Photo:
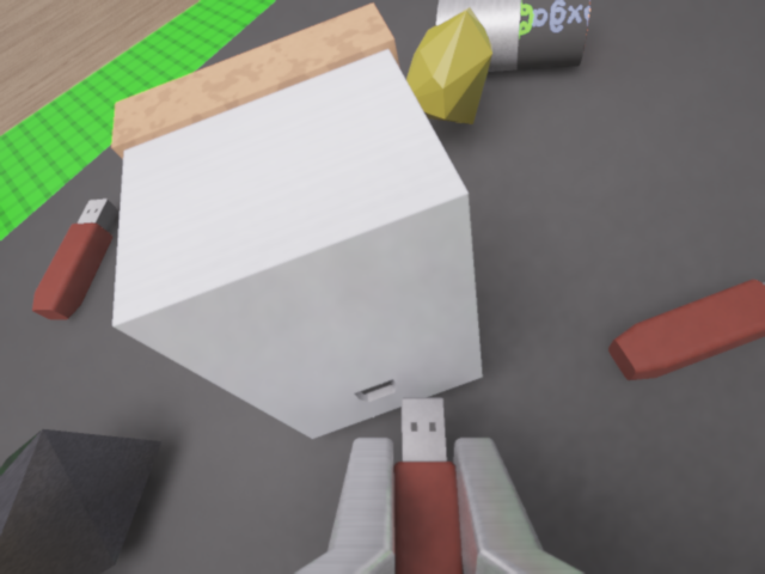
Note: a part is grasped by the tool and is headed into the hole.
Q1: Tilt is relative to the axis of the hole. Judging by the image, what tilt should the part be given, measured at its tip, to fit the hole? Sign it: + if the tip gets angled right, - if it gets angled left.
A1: -17°

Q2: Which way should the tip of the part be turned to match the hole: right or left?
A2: Left

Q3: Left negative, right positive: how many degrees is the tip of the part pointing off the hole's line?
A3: 17°

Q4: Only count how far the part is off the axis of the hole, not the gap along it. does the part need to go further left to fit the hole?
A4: yes
